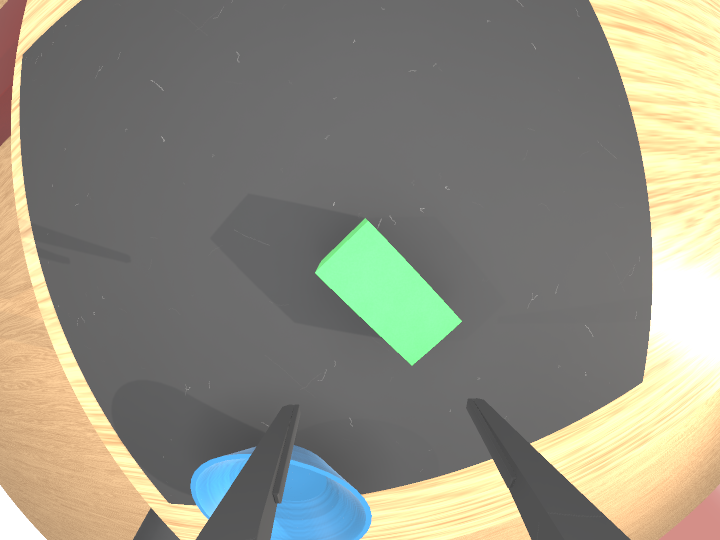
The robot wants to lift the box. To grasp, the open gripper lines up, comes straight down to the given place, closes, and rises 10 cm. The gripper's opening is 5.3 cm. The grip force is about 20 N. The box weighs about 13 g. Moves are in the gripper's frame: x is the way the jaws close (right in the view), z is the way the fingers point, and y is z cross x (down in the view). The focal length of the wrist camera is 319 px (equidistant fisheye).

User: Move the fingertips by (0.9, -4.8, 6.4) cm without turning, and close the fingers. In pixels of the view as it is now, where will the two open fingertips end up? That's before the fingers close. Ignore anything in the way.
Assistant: (334, 233) and (447, 234)

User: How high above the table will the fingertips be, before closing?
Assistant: 1.2 cm

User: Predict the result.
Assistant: It slips out as the fingers close.

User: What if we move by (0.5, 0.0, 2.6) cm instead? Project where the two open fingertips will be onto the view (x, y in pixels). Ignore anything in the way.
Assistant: (322, 369) and (458, 365)

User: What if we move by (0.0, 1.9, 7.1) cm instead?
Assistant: (321, 358) and (420, 356)
